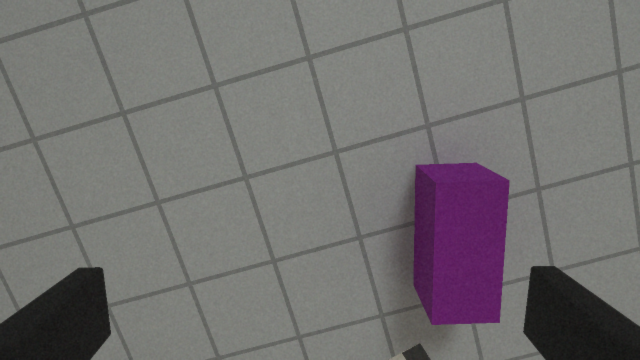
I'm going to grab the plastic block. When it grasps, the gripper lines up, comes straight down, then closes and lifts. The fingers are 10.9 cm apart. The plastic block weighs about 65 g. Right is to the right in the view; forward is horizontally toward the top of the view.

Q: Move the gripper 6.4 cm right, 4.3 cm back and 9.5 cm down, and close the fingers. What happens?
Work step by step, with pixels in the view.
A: Open fingertips: (337, 283) and (556, 282)
Their height above the table: 1.1 cm
Way in: clear.
The fingers overlap it by 2.7 cm from their tips.
Width at the pads: 2.9 cm
Once gripped, the pads press on it head-on.
Weight: about 65 g
Center of mass: (455, 239), 2.7 cm horizontally from the middle of where it's gripped
The pads can hold that.
Answer: It's held firmly, and lifts cleanly.

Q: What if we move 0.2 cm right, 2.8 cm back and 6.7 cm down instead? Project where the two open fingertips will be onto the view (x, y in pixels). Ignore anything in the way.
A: (195, 282) and (451, 282)
